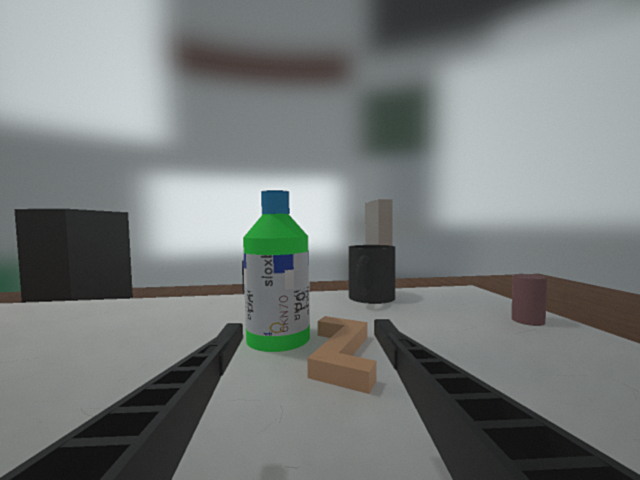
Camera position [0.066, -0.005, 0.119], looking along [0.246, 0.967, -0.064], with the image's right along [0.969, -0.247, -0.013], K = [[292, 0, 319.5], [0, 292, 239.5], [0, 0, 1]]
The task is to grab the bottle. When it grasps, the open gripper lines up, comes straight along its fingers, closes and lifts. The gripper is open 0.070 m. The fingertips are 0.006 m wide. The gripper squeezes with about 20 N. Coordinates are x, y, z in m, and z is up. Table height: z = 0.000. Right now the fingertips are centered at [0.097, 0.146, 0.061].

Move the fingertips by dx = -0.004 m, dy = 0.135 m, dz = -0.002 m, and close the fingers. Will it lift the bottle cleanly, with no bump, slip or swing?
Yes.
